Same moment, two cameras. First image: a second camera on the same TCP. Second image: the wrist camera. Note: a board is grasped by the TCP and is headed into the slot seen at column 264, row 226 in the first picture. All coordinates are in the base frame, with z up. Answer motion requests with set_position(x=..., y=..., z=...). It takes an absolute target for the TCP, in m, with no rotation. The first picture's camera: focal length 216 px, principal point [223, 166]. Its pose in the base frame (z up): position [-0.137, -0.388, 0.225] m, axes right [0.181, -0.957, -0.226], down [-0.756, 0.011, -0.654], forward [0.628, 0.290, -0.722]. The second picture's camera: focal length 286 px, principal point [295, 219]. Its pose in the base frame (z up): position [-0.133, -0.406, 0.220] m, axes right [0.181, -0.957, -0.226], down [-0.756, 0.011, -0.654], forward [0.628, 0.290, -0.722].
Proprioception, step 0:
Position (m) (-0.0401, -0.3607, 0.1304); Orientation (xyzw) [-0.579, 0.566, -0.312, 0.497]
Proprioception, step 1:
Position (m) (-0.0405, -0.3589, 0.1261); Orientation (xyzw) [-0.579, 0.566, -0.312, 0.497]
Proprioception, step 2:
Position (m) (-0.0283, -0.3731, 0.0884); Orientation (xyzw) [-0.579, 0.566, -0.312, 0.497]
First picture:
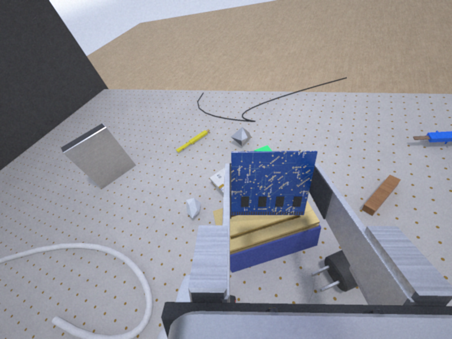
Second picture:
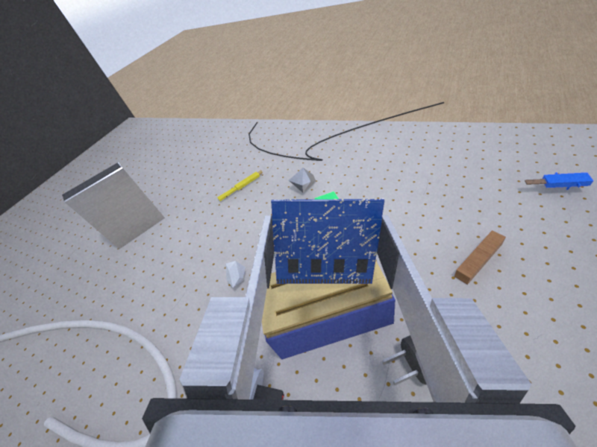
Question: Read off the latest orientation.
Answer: [-0.579, 0.566, -0.312, 0.497]
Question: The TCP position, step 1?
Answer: (-0.0405, -0.3589, 0.1261)
